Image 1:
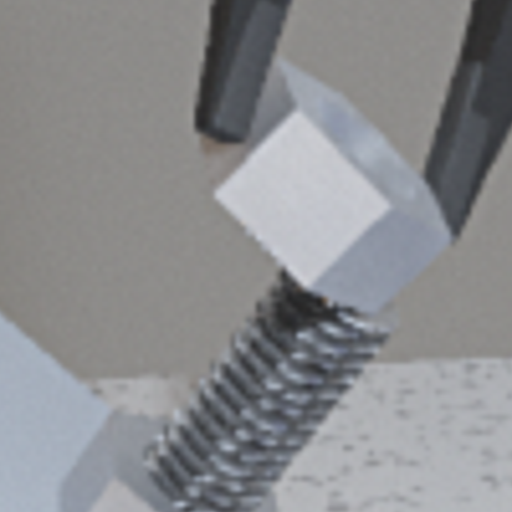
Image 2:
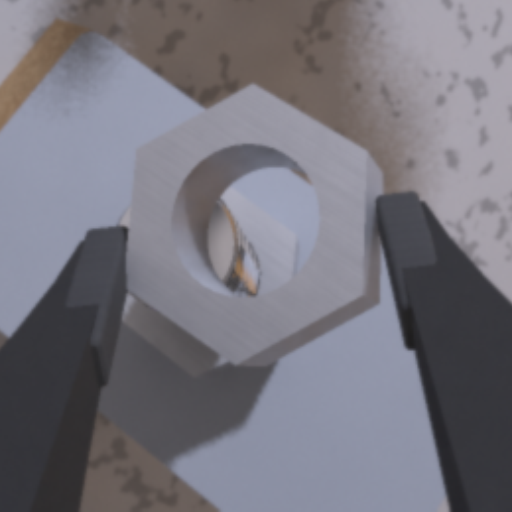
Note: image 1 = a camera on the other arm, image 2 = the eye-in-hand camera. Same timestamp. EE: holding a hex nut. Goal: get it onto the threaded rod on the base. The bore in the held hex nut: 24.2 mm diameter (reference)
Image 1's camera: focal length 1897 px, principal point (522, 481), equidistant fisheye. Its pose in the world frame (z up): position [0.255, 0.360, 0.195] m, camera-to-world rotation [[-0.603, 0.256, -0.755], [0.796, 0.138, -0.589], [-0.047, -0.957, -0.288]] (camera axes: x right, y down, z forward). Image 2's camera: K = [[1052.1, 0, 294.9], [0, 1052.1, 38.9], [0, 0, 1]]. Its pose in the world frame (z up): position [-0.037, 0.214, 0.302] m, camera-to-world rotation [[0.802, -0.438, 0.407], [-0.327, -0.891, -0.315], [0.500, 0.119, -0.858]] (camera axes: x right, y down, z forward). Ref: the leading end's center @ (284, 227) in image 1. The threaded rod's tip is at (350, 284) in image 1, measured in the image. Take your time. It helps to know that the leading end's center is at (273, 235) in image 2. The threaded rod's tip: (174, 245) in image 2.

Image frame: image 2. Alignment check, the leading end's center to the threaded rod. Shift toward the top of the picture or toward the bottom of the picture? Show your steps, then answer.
Leading end at (273, 235), threaded rod at (174, 245)
Gap along the axis ≈ 4.5 mm
Pushed straight on, it lands at (274, 238)
Its miss has a component of 6.0 px toward the top of the picture
Scale that way ≈ 5.58 px/mm
Offset = 6.0 / 5.58 = 1.1 mm
Final answer: down
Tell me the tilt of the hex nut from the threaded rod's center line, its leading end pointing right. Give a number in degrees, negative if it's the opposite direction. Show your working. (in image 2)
Leading end at (273, 235)
20 mm back along its center line: (245, 219)
If it were straight, that would be at (266, 217)
The difference has a component of 21.0 px left
At about 6.29 px/mm, that's 21.0 / 6.29 = 3.3 mm
Its rear end leans asin(3.3 / 20) = 9° that way, so its leading end points right
Final answer: 9
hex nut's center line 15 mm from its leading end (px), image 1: (343, 168)
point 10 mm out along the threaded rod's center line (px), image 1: (382, 243)
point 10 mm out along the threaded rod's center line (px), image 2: (165, 237)
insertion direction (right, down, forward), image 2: [0.04, 0.32, 0.95]
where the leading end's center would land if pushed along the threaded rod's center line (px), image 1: (270, 247)
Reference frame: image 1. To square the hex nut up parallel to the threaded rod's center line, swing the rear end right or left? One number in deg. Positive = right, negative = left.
-8
